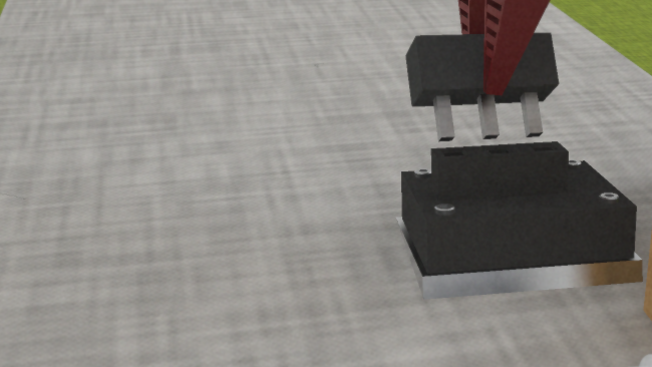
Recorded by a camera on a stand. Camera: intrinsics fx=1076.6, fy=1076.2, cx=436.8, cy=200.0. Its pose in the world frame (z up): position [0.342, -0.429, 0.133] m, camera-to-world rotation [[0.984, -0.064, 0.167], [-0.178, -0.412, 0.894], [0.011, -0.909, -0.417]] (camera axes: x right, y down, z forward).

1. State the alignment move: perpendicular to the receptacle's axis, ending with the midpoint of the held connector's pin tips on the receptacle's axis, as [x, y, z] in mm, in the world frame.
[2.3, 0.1, 0.0]

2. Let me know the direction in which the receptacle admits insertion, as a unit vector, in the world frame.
[0.00, -0.12, -0.99]

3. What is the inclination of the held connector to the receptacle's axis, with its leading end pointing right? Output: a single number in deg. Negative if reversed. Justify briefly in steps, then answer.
Leading end at (491, 137)
20 mm back along its center line: (480, 65)
If it were straight, that would be at (491, 61)
The difference has a component of 10.9 px left
At about 3.85 px/mm, that's 10.9 / 3.85 = 2.8 mm
Its tail end leans asin(2.8 / 20) = 8° that way, so its leading end points right
Answer: +8

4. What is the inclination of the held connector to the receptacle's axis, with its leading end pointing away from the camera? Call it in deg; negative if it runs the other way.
-31

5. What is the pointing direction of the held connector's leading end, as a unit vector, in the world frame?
[0.02, -0.63, -0.78]

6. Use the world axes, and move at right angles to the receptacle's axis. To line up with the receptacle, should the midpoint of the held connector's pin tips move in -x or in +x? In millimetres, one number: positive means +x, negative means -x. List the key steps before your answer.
Move right ≈ 2.2 mm, along [0.97, -0.23, 0.03]
Move away from the camera ≈ 0.7 mm, along [0.23, 0.97, -0.11]
x: 2.2 × 0.97 + 0.7 × 0.23 = 2.3 mm
Answer: +2.3

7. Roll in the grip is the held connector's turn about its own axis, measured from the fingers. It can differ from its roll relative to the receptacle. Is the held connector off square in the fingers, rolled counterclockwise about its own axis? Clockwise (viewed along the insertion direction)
Yes

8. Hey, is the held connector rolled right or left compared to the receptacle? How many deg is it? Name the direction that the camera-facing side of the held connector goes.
5° right
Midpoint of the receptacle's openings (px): (499, 149)
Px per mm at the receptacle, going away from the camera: 1.0
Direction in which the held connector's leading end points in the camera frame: [0.12, 0.96, -0.24]
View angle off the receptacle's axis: 75°
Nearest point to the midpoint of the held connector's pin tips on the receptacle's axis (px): (499, 136)
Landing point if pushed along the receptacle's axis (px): (490, 150)
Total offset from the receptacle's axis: 2.3 mm
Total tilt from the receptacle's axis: 32°
